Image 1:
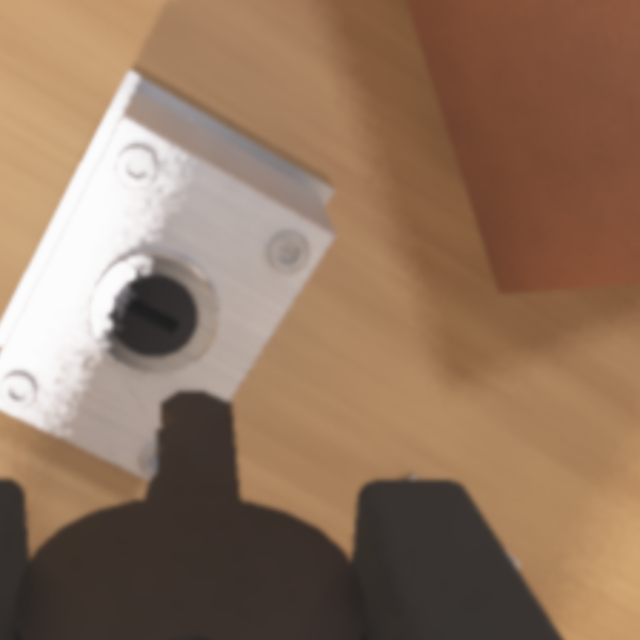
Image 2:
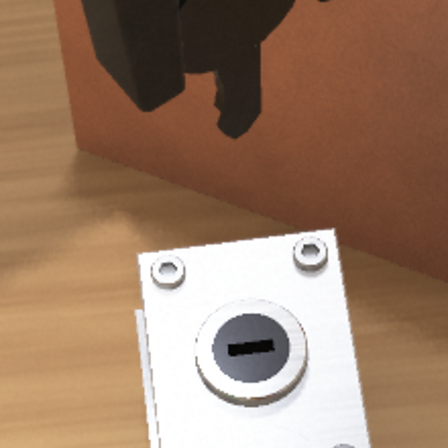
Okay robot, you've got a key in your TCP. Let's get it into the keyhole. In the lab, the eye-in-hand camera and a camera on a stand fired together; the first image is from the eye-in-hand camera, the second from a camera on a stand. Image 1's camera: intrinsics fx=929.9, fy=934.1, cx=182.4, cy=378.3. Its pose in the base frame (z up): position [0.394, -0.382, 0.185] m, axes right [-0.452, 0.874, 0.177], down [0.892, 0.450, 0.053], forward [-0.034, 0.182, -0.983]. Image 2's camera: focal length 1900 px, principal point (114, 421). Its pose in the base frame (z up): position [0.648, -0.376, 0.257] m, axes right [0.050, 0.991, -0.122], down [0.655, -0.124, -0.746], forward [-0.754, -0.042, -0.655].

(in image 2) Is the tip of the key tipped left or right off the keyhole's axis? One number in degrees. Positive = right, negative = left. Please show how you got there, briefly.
Tip at (237, 131)
30 mm back along its center line: (232, 13)
If it were straight, that would be at (230, 17)
The difference has a component of 1.5 px right
At about 6.99 px/mm, that's 1.5 / 6.99 = 0.2 mm
Its back end leans asin(0.2 / 30) = 0° that way
So: 0

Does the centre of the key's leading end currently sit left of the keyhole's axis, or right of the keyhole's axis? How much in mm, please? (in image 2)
0.3 mm left

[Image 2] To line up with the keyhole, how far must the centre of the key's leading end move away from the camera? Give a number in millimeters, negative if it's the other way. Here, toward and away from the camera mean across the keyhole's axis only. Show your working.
Image 2: tip at (237, 131), keyhole at (251, 347)
Image 1: tip at (191, 400), keyhole at (153, 316)
Let g be the gap along the axis, d the offset away from image 2's camera, and s the offset to the right in image 2
s ≈ -0.3 mm
In image 2 it looks 34.3 mm out along the axis: 0.44 g + 0.9 d = 34.3
In image 1 it looks 7.7 mm out along the axis: 0.36 g - 0.85 d + 0.38 s = 7.7
Solving: g = 51.8 mm, d = 12.8 mm
So: -12.8

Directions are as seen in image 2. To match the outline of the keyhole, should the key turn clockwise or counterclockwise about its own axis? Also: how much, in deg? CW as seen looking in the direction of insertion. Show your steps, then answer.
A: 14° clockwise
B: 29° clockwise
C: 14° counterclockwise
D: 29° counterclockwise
Across its tip, its midline runs from (230, 134) to (243, 127)
Matched to the keyhole, that would run from (229, 132) to (244, 130)
So it's rolled about 29° counterclockwise
So: B

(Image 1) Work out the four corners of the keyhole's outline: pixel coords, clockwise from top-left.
(134, 297), (180, 322), (173, 334), (126, 310)

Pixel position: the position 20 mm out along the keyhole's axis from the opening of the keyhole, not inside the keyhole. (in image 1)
(145, 369)

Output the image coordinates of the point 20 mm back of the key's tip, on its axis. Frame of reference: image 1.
(190, 505)

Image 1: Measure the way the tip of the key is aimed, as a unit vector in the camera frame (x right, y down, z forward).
[0.01, -0.41, 0.91]

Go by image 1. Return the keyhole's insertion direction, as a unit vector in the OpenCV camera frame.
[0.03, -0.42, 0.91]

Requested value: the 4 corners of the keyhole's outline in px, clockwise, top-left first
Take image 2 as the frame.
(227, 344), (273, 339), (274, 351), (228, 356)

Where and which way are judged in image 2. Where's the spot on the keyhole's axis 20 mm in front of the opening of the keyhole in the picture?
(248, 296)

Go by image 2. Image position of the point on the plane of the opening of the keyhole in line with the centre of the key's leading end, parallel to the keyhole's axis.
(245, 284)

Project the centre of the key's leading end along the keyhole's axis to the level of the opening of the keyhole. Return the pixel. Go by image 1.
(197, 248)

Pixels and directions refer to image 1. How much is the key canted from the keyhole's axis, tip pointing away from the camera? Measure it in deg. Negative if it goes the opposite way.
1
